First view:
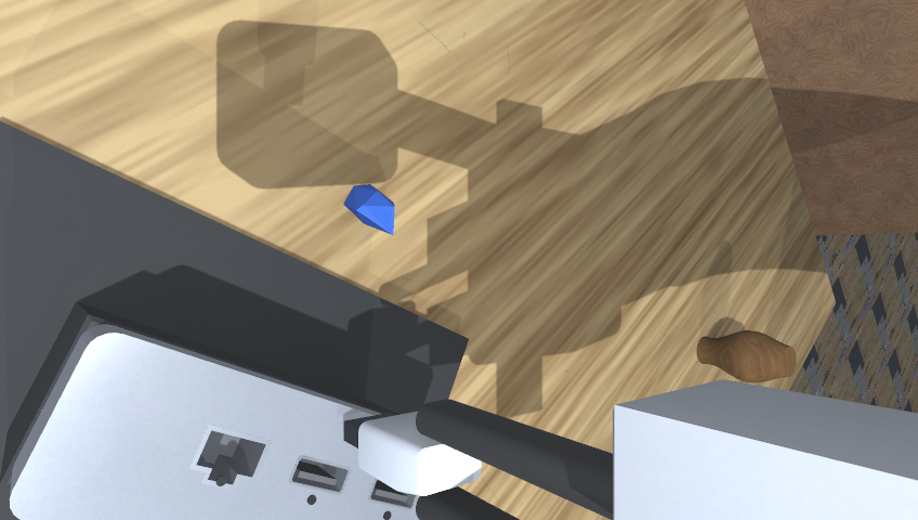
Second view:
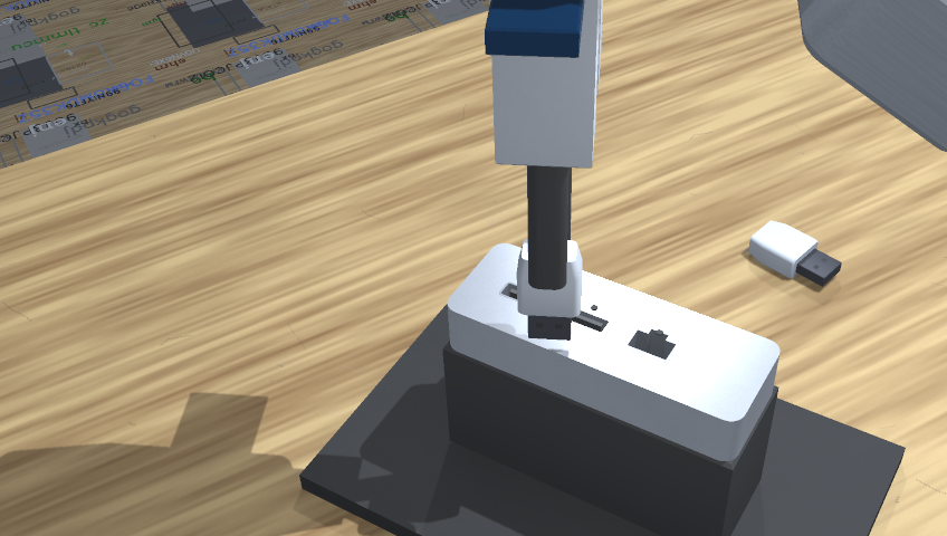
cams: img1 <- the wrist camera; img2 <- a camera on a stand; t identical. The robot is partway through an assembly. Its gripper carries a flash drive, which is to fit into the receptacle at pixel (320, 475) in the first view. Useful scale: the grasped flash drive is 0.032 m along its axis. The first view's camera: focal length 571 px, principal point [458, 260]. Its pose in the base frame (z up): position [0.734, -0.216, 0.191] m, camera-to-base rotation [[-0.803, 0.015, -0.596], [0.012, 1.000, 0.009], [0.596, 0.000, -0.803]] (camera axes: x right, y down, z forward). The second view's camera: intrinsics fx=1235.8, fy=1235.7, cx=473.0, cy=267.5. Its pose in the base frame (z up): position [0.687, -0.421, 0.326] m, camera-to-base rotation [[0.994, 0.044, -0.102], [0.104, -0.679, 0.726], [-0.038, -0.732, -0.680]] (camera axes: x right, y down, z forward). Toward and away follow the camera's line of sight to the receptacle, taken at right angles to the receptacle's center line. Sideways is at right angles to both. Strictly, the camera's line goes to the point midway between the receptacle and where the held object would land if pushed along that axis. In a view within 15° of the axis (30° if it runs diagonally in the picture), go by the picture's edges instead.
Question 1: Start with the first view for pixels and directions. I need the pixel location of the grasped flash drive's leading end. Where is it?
[367, 426]
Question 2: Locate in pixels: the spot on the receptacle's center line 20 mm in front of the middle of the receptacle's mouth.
[361, 506]
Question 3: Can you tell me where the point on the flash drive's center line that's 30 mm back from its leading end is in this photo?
[442, 461]
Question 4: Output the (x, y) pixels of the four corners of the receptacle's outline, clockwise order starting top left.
[300, 457], [348, 469], [340, 492], [291, 481]
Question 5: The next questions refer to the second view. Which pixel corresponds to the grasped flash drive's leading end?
[549, 334]
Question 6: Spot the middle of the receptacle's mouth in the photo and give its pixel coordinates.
[585, 319]
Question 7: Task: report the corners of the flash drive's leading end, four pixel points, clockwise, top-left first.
[529, 327], [571, 329], [570, 341], [527, 338]
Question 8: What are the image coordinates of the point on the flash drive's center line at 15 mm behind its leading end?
[549, 296]
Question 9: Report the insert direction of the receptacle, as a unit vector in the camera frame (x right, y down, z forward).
[0.04, 0.73, 0.68]
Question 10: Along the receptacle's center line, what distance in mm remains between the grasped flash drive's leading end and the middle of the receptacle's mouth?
3.5 mm
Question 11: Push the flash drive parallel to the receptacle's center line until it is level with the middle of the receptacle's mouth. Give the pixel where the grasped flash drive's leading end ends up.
[549, 342]
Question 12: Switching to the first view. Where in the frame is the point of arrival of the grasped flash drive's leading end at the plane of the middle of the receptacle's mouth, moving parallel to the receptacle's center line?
[360, 422]
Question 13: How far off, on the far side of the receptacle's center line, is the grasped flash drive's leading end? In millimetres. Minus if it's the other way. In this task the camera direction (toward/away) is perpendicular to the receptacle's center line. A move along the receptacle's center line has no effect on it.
1.6
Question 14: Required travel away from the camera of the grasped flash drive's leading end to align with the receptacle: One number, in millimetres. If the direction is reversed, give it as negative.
-1.6
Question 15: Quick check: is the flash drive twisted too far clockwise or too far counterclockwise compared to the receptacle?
counterclockwise
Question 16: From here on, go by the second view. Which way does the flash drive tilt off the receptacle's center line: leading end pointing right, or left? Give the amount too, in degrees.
Right, 0.3°
